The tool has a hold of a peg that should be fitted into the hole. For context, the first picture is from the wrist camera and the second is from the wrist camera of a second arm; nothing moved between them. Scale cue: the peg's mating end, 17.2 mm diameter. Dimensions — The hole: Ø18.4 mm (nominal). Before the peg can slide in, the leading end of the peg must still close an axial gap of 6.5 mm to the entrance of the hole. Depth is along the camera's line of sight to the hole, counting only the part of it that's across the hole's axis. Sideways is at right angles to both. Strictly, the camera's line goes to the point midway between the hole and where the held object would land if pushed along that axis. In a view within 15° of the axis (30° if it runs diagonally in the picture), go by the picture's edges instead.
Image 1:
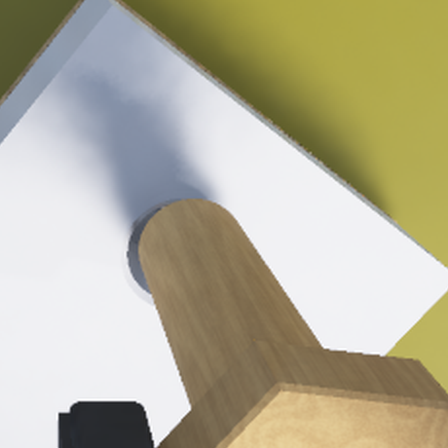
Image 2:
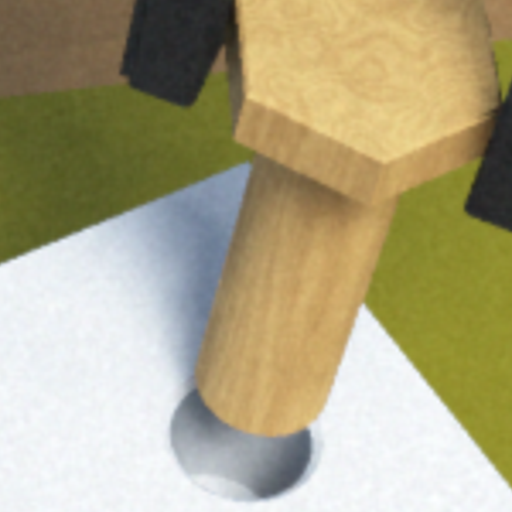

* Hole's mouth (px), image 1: [181, 255]
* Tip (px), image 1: [191, 248]
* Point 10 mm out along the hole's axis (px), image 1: [194, 282]
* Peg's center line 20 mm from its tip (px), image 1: [221, 307]
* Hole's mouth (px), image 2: [242, 432]
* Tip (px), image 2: [262, 379]
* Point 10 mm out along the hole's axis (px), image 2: [257, 387]
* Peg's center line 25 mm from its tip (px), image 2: [301, 257]
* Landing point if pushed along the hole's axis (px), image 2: [253, 408]
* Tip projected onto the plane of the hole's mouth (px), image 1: [183, 232]
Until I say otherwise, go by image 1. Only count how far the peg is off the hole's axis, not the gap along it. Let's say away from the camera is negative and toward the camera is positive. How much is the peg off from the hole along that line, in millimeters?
+3.7 mm
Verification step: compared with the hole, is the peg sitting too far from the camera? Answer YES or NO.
NO
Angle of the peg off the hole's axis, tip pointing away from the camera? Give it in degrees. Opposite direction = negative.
0.0
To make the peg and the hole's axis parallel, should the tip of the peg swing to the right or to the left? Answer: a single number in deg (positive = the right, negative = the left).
0.0
